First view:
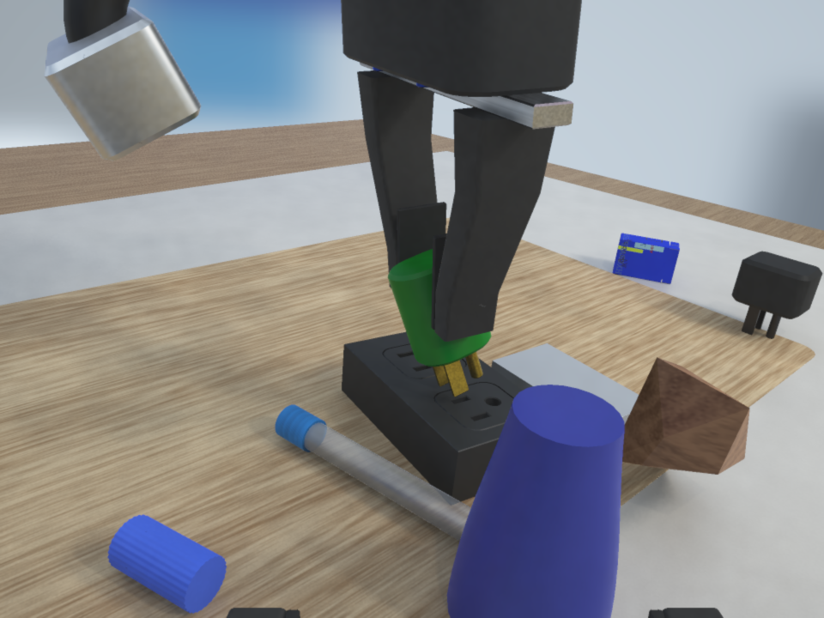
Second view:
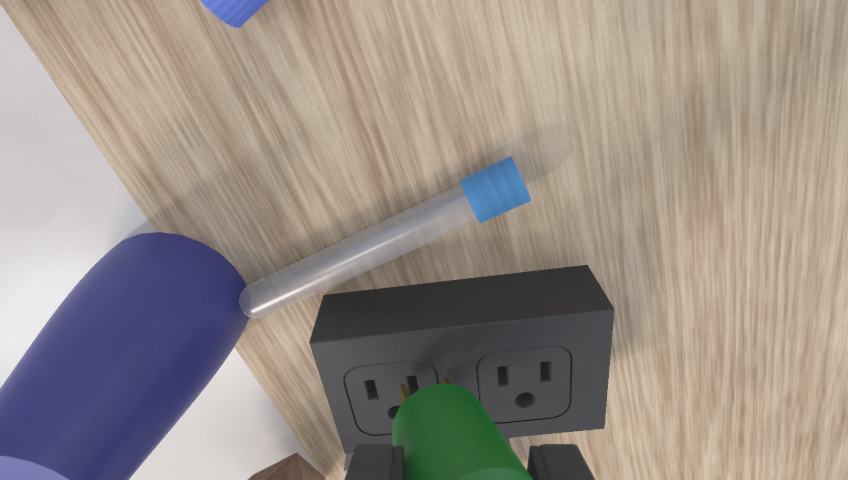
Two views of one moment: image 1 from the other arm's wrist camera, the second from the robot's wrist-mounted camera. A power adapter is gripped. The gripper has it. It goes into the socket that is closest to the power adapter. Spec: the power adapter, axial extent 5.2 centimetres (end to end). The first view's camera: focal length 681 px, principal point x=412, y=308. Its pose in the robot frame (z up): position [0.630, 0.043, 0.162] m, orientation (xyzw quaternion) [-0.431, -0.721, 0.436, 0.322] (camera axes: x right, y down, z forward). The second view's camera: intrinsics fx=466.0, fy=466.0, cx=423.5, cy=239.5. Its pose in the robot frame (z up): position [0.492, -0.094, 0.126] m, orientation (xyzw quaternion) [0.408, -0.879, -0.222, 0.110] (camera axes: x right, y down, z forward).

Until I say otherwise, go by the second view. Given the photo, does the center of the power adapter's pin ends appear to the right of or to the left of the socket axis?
right
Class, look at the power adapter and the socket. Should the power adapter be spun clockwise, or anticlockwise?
anticlockwise
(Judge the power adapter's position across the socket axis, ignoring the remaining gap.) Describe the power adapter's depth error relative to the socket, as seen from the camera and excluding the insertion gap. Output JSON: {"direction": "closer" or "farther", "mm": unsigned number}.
{"direction": "closer", "mm": 3.1}
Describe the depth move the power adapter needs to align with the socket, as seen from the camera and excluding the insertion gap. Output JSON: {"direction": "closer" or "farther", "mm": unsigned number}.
{"direction": "farther", "mm": 3.1}
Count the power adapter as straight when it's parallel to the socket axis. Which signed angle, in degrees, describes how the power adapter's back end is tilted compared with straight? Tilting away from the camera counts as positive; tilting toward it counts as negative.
-19°
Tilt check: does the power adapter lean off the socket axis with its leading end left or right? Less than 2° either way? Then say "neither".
left
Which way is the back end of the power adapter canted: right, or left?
It's canted right.
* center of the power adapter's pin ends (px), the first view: x=464, y=382
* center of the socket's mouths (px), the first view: x=480, y=404
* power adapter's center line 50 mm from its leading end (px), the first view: x=427, y=265
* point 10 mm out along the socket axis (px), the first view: x=484, y=382
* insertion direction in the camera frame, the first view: [-0.09, 0.91, 0.41]
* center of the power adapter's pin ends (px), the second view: x=424, y=406
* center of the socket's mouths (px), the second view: x=395, y=399
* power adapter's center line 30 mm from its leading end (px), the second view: x=454, y=471
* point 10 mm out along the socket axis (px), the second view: x=393, y=427
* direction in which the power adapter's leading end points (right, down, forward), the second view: [-0.23, -0.16, 0.96]
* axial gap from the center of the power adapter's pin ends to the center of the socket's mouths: 5.2 mm
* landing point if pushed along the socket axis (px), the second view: x=424, y=393
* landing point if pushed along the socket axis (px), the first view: x=463, y=393
